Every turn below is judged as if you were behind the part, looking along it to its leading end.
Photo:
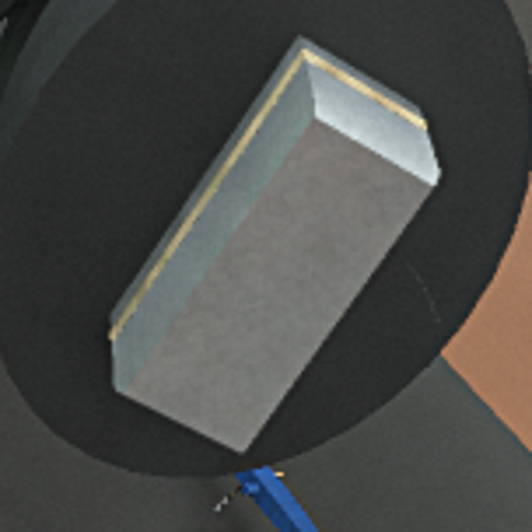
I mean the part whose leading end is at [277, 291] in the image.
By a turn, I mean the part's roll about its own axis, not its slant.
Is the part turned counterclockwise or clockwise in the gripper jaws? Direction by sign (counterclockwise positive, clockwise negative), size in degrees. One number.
-11.3
